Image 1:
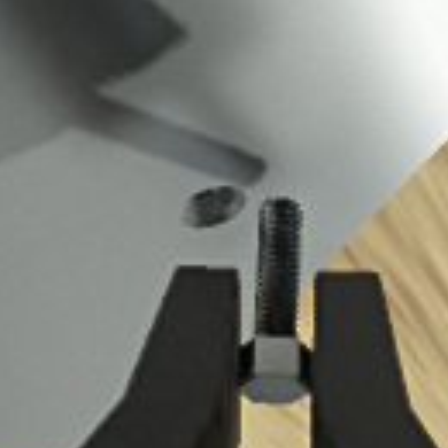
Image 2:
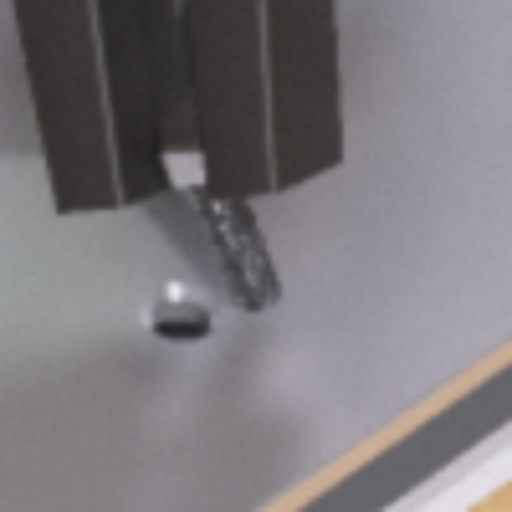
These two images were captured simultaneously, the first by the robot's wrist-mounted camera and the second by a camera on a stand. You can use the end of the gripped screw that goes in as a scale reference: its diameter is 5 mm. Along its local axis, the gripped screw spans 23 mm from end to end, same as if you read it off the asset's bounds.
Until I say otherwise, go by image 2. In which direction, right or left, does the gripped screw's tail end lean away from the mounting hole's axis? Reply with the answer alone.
Left
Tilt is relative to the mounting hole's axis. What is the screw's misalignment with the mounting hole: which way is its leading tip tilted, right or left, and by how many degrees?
Right, 20 degrees
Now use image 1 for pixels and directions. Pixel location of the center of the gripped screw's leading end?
(281, 207)
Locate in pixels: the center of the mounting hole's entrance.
(212, 207)
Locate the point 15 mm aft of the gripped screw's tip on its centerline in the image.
(276, 325)
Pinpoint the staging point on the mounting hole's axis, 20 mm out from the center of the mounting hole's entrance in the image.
(266, 357)
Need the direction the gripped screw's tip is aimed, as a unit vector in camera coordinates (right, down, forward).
[0.01, -0.89, 0.45]
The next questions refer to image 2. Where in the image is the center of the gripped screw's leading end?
(258, 298)
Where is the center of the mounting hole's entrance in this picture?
(181, 312)
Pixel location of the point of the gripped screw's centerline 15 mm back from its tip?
(215, 183)
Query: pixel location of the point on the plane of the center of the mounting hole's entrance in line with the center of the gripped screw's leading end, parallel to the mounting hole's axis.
(256, 320)
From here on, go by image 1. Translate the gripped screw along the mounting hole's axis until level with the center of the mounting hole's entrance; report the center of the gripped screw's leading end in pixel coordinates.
(273, 186)
